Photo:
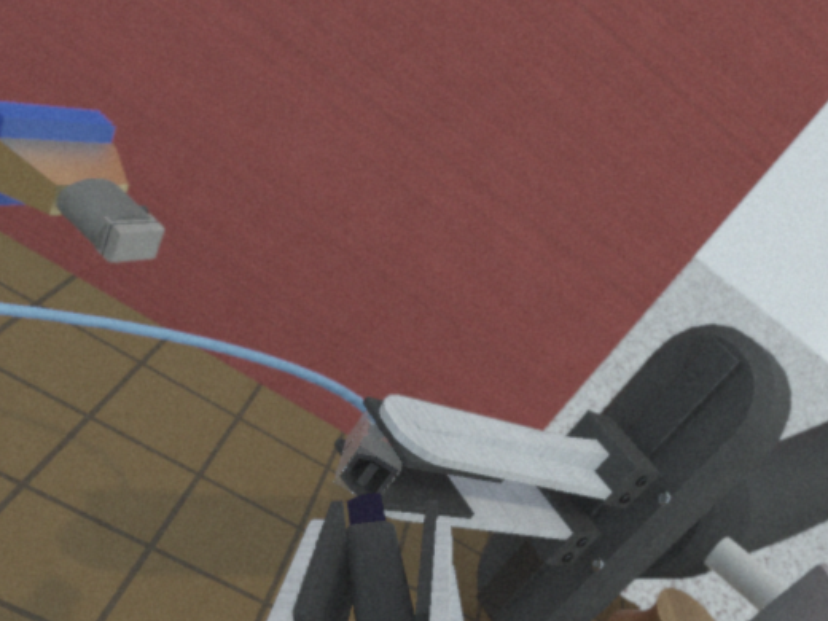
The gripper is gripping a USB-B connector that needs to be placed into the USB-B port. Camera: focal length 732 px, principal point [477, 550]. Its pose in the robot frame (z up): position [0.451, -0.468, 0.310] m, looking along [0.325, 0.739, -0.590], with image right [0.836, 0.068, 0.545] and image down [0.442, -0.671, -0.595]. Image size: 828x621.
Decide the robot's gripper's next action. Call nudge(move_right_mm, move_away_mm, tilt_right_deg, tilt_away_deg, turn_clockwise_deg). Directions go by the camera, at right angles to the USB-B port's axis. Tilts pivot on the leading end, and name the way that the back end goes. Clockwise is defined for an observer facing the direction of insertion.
nudge(-1.0, -0.9, -12, 0, 36)

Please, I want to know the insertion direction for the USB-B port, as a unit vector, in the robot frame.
[0.00, 0.99, -0.16]

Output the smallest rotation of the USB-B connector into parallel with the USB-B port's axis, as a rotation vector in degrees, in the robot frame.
[3, -2, -11]

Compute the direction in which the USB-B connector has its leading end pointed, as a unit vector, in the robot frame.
[-0.20, 0.96, -0.22]

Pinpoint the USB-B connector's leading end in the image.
[364, 509]

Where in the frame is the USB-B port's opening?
[367, 476]

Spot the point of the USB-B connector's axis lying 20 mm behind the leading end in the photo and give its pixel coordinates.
[374, 565]

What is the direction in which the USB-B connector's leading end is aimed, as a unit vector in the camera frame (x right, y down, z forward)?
[-0.22, -0.60, 0.77]

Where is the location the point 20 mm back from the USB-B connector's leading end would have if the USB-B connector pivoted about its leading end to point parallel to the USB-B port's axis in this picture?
[353, 562]

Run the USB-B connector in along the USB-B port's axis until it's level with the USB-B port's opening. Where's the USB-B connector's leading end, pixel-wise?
[370, 480]
